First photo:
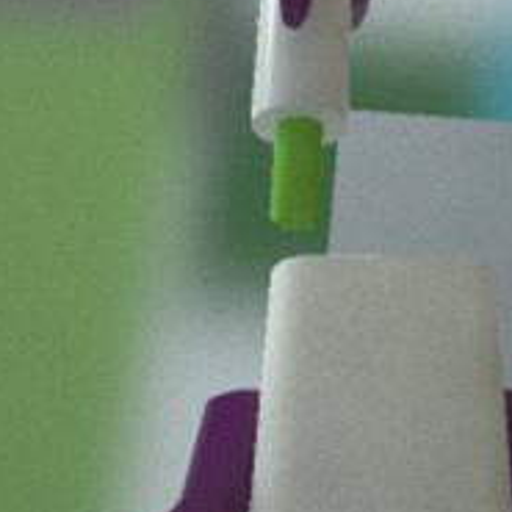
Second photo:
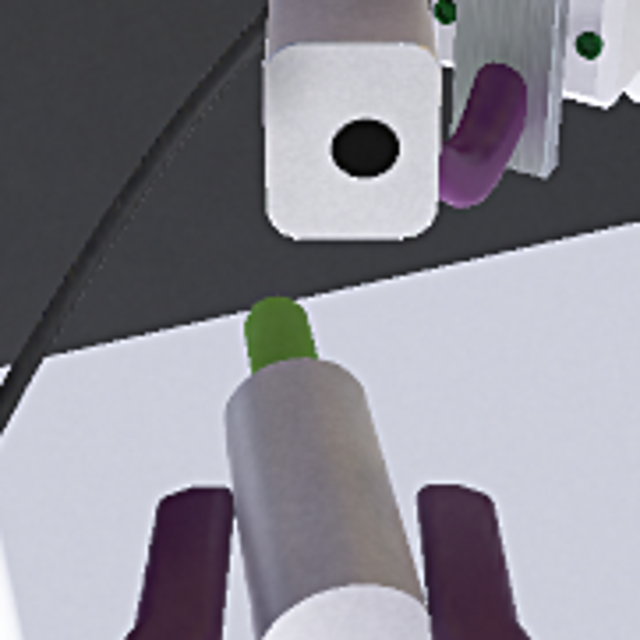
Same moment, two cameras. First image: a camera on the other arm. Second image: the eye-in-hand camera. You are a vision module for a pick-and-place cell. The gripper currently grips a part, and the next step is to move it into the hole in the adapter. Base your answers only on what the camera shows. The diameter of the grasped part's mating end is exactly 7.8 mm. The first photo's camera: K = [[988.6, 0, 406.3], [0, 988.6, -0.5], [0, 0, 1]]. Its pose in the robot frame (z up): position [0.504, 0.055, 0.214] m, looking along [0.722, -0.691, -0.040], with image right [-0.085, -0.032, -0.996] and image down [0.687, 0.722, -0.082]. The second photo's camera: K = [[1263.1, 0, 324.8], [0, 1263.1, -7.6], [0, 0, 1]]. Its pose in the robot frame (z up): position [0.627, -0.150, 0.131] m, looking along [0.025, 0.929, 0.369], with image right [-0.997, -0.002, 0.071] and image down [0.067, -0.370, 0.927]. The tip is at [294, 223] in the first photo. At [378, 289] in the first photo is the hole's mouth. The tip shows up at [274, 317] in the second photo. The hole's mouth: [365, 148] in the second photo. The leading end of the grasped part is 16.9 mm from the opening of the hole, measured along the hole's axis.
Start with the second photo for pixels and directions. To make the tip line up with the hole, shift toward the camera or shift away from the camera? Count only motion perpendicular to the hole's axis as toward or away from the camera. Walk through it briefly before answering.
The second photo: tip at [274, 317], hole at [365, 148]
The first photo: tip at [294, 223], hole at [378, 289]
Let g be the gap along the axis, d the offset away from the second photo's camera, and s the offset to the right in the second photo
s ≈ -11.3 mm
In the second photo it looks 19.3 mm out along the axis: 0.52 g + 0.85 d + 0.06 s = 19.3
In the first photo it looks 9.9 mm out along the axis: 0.89 g + 0.46 s = 9.9
Solving: g = 17.0 mm, d = 13.1 mm
=> toward

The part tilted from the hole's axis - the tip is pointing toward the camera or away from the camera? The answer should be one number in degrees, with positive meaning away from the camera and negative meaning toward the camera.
0

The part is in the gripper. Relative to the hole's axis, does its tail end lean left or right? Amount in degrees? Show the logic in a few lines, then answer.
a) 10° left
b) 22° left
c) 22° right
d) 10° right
Tip at [274, 317]
30 mm back along its center line: [316, 513]
If it were straight, that would be at [264, 515]
The difference has a component of 51.8 px right
At about 10.21 px/mm, that's 51.8 / 10.21 = 5.1 mm
Its tail end leans asin(5.1 / 30) = 10° that way, so its tip points left
=> d
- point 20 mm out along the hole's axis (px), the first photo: [379, 165]
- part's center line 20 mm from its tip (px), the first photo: [300, 107]
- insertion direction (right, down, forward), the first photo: [0.01, 0.73, -0.69]
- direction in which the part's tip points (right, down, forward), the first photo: [0.02, 0.83, -0.56]
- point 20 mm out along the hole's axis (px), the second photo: [371, 241]
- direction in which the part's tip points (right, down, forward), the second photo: [-0.17, -0.41, 0.90]
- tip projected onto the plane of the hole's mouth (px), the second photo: [278, 234]
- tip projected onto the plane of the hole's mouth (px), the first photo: [287, 327]

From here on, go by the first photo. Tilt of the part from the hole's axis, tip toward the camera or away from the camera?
away

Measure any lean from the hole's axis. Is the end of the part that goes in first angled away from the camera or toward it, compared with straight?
away
